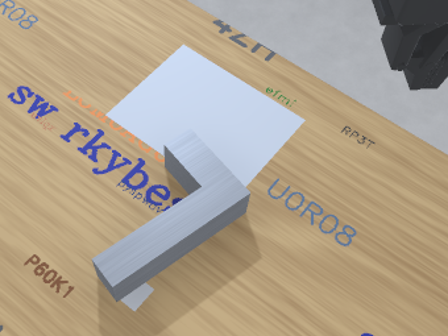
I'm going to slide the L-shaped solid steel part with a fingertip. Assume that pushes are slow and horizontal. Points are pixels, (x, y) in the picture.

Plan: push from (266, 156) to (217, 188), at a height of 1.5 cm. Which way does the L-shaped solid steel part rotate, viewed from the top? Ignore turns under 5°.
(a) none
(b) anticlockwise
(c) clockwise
a
